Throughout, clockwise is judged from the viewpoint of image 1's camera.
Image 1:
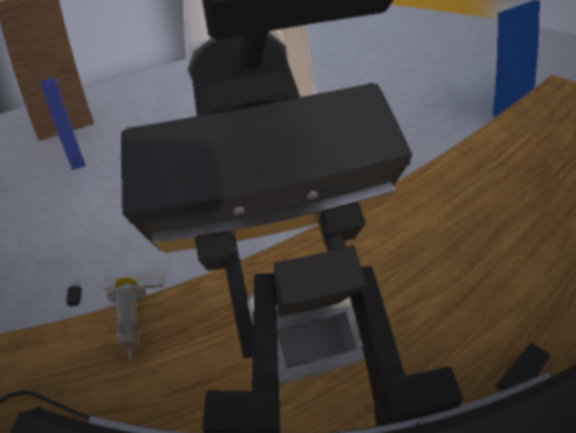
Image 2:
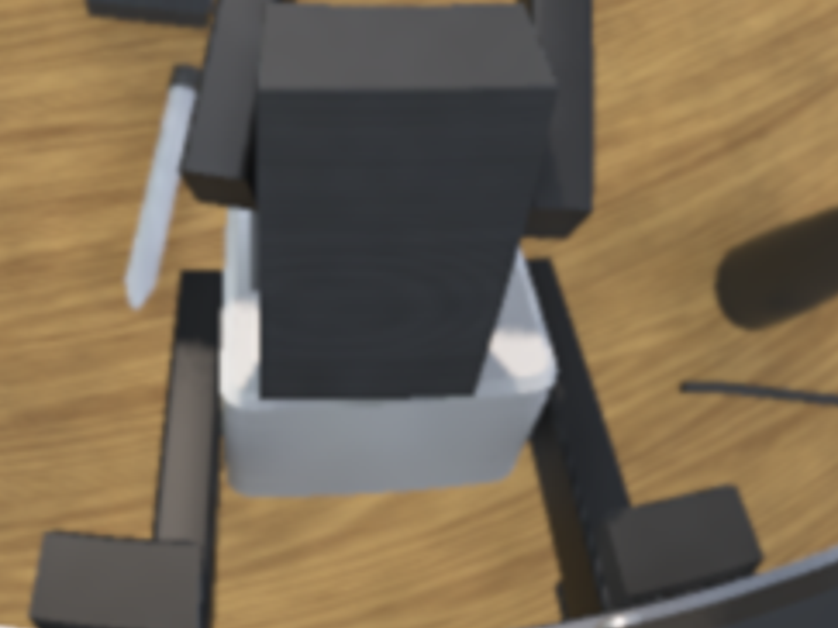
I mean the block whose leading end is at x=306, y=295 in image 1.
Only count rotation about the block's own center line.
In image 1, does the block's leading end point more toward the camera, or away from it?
Away
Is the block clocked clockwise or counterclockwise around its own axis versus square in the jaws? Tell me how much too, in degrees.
Counterclockwise, 9 deg
